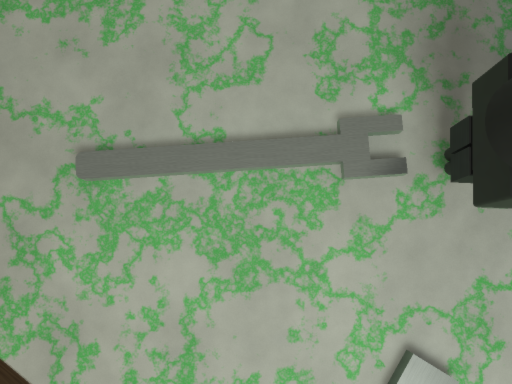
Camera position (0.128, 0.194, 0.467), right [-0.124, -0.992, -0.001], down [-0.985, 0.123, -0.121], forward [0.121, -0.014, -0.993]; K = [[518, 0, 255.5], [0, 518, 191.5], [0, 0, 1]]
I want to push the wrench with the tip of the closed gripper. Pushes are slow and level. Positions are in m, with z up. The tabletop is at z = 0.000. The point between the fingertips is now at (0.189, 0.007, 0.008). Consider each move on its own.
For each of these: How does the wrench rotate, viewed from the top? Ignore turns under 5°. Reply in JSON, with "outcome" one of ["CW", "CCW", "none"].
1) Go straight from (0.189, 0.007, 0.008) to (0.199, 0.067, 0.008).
{"outcome": "none"}
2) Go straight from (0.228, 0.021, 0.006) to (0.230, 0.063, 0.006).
{"outcome": "none"}
